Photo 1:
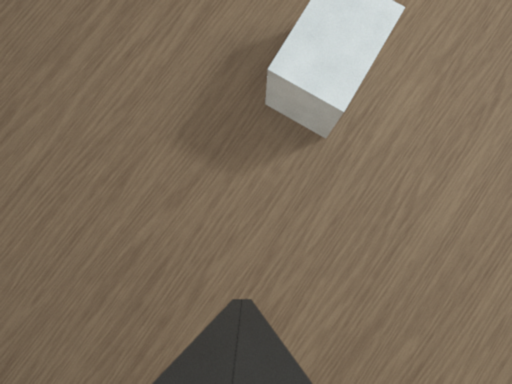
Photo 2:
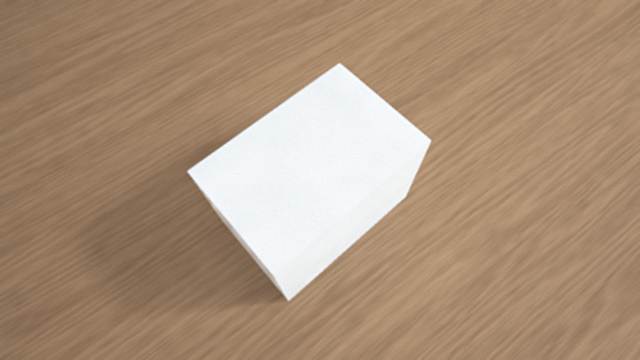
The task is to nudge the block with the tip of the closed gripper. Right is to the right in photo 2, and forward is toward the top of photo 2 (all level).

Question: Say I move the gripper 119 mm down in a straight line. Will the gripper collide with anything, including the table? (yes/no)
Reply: yes
